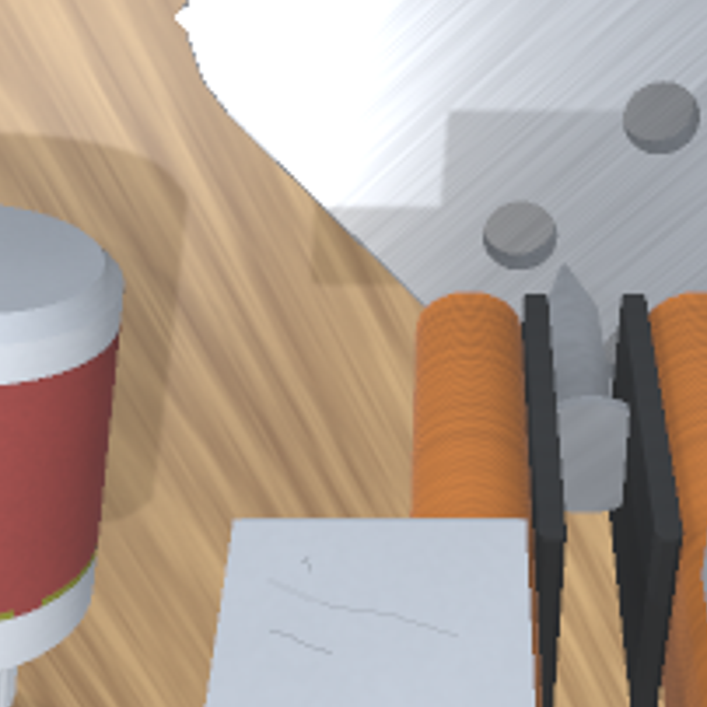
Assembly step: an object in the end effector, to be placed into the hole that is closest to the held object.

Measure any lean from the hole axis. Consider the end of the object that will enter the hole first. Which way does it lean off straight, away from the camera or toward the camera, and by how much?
Toward the camera, 10°
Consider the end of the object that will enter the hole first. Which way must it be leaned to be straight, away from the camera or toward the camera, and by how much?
Away from the camera, 10°
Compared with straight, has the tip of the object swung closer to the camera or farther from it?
closer
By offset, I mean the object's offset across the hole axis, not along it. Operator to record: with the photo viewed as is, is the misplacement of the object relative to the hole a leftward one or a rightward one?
Rightward
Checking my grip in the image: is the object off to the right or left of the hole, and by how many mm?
Right, 3.7 mm
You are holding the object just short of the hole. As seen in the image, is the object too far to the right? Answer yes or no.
Yes
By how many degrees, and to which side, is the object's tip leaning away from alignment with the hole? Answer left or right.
2 degrees, right
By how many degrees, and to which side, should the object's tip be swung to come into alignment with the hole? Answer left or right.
2 degrees, left
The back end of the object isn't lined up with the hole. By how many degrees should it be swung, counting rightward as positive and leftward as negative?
+2°
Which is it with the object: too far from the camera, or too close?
Too far from the camera, 3.0 mm.
